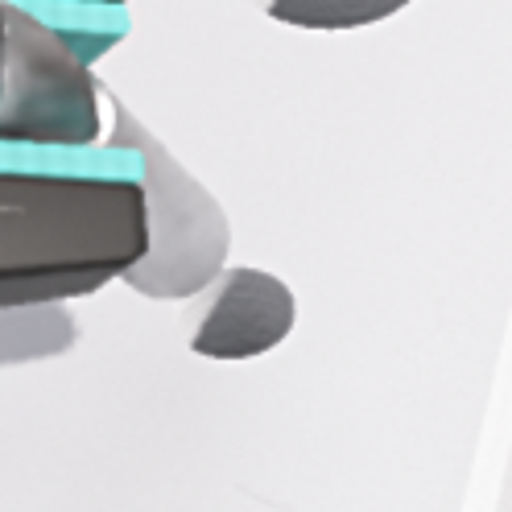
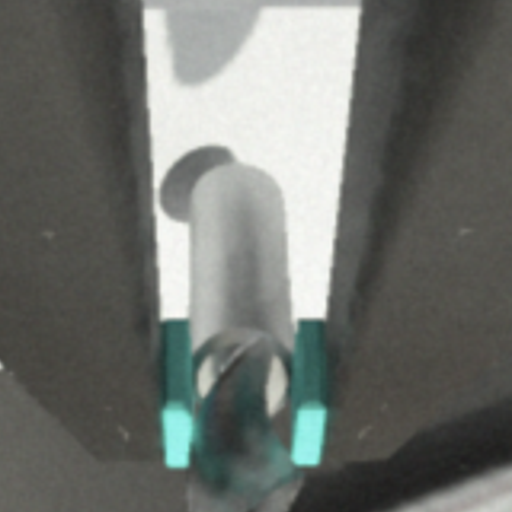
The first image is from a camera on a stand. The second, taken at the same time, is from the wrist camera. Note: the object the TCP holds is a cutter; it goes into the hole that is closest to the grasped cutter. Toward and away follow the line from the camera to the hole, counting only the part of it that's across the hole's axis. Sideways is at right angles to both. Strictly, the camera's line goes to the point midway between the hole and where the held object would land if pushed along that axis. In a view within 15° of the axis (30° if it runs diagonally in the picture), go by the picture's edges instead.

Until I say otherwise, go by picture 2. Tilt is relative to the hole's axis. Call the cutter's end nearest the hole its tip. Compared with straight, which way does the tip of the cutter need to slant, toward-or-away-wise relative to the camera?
Toward the camera
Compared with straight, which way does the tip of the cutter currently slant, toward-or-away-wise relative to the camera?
Away from the camera
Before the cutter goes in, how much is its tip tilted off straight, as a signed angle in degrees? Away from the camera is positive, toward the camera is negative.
+23.2°
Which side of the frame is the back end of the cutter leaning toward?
Left
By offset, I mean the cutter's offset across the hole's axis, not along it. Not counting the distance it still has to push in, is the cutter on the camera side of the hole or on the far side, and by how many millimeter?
On the camera side, 3.1 mm.
